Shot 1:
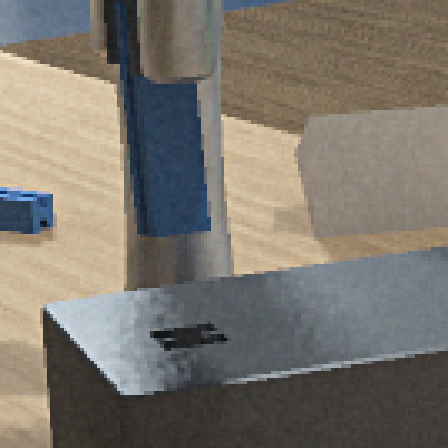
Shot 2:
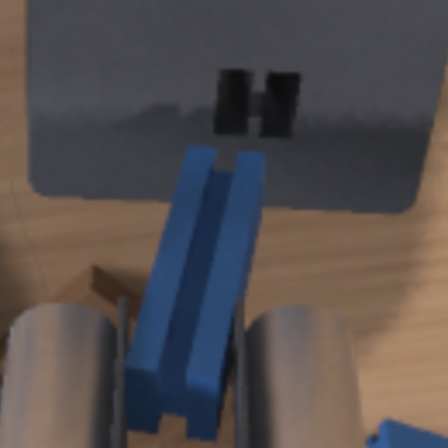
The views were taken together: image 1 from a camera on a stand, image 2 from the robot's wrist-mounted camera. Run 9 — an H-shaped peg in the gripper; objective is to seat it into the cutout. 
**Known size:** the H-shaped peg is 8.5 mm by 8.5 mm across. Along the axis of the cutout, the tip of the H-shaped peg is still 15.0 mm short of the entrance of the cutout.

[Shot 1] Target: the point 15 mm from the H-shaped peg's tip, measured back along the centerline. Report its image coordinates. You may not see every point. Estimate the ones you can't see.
[163, 130]

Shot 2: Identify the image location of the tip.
[225, 180]

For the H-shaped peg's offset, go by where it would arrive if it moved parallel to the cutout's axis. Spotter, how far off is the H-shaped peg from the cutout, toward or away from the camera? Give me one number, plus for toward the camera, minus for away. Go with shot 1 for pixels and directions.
-3.7 mm

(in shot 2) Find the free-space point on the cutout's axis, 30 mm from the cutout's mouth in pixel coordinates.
[267, 272]

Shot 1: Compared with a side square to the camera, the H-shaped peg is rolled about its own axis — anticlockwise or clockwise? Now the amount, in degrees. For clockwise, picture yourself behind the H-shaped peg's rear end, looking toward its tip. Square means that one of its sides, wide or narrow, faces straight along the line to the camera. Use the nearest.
18° anticlockwise

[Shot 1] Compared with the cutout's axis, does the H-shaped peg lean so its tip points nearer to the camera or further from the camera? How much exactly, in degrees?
9° nearer

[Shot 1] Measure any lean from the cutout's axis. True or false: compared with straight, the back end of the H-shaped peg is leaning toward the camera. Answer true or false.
false

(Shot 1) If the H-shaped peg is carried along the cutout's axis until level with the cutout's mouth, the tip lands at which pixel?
[180, 329]

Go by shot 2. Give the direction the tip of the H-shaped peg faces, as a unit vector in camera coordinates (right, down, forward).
[0.12, -0.69, 0.71]

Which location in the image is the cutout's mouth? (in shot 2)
[256, 104]

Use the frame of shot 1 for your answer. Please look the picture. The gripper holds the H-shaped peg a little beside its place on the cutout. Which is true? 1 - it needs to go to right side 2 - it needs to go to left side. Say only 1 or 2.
1

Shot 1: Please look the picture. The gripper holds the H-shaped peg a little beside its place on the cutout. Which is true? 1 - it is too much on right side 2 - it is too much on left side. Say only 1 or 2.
2

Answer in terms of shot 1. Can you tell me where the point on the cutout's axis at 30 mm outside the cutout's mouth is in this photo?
[176, 137]

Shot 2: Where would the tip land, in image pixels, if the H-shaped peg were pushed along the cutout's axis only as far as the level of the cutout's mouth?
[223, 103]

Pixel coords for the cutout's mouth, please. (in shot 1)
[188, 336]

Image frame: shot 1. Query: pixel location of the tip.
[173, 232]

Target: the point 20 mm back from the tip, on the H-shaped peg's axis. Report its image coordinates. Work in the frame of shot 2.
[196, 301]

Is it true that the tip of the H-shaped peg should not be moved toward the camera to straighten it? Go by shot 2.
No

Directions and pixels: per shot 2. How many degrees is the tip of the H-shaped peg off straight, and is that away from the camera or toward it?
2°, away from the camera
